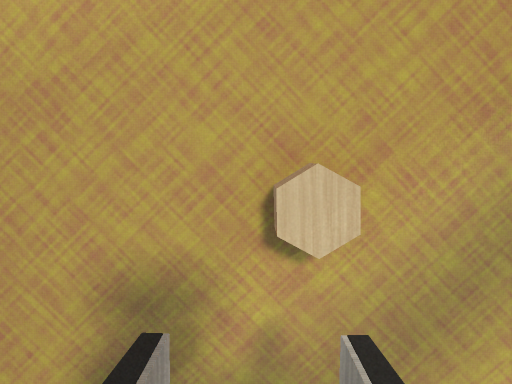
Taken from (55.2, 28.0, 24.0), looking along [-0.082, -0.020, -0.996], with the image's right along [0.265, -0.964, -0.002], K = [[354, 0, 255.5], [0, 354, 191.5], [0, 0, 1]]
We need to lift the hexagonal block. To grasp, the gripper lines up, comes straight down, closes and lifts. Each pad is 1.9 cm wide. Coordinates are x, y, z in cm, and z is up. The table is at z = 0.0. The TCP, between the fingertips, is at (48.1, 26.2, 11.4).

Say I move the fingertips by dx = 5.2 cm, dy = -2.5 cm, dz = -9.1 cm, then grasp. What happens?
It's held firmly, and lifts cleanly.

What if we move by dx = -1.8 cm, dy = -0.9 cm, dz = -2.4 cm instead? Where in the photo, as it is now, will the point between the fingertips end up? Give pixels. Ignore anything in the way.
(263, 370)

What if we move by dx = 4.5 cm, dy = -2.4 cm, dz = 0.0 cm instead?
(351, 260)
